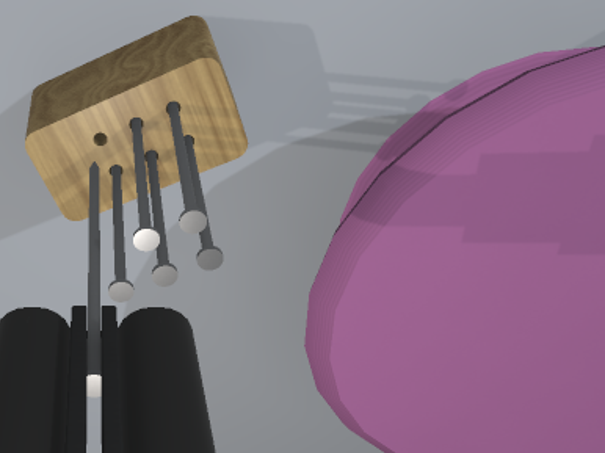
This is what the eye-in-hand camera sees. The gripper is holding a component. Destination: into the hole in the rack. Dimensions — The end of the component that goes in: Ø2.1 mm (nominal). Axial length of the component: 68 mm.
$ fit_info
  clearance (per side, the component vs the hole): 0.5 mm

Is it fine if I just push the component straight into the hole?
Not yet. Move the component 1.3 mm right and 1.7 mm to the near side. Then push it straight in.
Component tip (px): (94, 161)
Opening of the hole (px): (100, 139)
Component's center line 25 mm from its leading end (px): (94, 226)
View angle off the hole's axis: 27 deg
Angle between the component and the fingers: 7 deg
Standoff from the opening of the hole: 6.9 mm
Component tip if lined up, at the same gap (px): (100, 154)
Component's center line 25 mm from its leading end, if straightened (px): (94, 226)
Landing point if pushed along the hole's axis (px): (94, 146)
